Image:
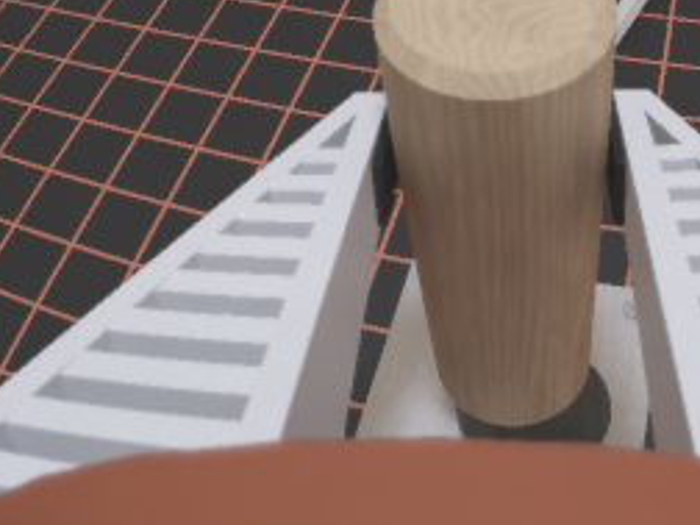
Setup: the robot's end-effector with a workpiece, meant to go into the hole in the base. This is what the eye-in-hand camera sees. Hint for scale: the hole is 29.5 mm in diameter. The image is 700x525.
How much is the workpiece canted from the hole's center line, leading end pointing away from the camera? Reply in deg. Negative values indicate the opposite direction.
0
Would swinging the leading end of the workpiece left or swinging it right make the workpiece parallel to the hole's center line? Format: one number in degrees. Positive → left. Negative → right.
0
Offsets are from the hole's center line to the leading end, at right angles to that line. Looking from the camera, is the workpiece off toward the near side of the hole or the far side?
Far side
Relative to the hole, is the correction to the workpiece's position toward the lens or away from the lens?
Toward the lens
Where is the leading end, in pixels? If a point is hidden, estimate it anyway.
(513, 362)
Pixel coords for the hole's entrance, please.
(533, 407)
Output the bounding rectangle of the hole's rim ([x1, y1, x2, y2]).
[456, 342, 611, 478]
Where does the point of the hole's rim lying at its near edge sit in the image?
(538, 478)
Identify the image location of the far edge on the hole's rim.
(529, 342)
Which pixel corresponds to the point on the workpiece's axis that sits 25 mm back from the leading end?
(509, 295)
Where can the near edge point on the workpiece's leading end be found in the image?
(516, 420)
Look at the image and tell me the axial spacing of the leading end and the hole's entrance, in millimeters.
10.2
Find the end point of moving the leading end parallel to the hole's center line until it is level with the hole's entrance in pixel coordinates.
(515, 385)
